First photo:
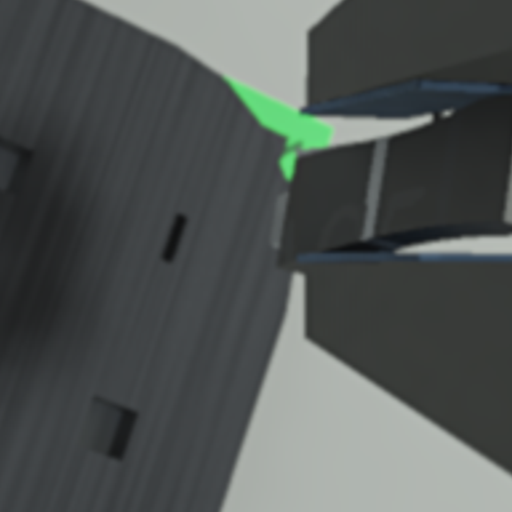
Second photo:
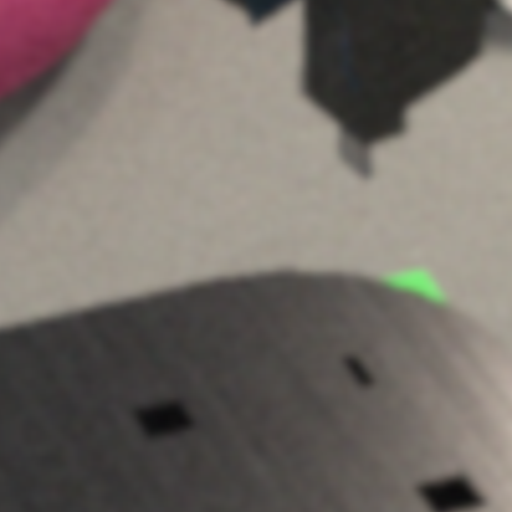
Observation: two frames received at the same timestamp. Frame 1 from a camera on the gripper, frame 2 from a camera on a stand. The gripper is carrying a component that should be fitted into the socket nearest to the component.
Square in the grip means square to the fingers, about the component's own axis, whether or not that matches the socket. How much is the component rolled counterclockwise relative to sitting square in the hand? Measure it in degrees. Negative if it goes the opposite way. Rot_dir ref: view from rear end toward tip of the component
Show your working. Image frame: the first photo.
Across its tip, its midline runs from (273, 246) to (281, 196)
Square in the fingers, that would run from (278, 247) to (276, 195)
So it's rolled about 13° clockwise
=> -13

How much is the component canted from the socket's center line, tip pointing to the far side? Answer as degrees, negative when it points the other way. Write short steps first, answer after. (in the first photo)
Tip at (277, 221)
30 mm back along its center line: (498, 166)
If it were straight, that would be at (491, 190)
The difference has a component of 10.4 px to the far side
At about 13.29 px/mm, that's 10.4 / 13.29 = 0.8 mm
Its rear end leans asin(0.8 / 30) = 2° that way, so its tip points to the near side
=> -2

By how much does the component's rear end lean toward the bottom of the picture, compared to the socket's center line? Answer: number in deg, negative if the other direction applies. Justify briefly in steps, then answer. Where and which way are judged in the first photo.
Tip at (277, 221)
30 mm back along its center line: (498, 166)
If it were straight, that would be at (491, 190)
The difference has a component of 23.2 px toward the top of the picture
At about 15.89 px/mm, that's 23.2 / 15.89 = 1.5 mm
Its rear end leans asin(1.5 / 30) = 3° that way, so its tip points toward the bottom of the picture
=> -3

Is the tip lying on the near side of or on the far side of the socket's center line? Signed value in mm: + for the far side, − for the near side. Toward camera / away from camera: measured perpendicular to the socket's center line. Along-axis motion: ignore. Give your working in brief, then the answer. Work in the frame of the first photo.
The first photo: tip at (277, 221), socket at (174, 238)
The second photo: tip at (355, 167), socket at (358, 371)
Let g be the gap along the axis, d the offset away from the first photo's camera, and s the offset downward in the first photo
s ≈ -0.1 mm
In the first photo it looks 8.0 mm out along the axis: 0.4 g + 0.92 d = 8.0
In the second photo it looks 15.7 mm out along the axis: 0.79 g + 0.49 d - 0.37 s = 15.7
Solving: g = 19.8 mm, d = 0.1 mm
=> 0.1

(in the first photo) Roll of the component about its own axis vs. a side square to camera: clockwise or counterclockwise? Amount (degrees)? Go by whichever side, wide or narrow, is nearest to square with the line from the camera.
27° clockwise

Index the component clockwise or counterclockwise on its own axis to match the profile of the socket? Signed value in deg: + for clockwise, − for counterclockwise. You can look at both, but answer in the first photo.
8
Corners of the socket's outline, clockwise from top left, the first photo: (176, 211), (189, 216), (172, 264), (160, 259)
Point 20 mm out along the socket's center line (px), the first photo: (279, 223)
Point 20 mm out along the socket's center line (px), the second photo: (356, 165)
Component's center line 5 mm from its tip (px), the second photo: (353, 111)
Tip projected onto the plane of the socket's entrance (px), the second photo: (357, 369)
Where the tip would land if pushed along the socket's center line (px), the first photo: (175, 236)
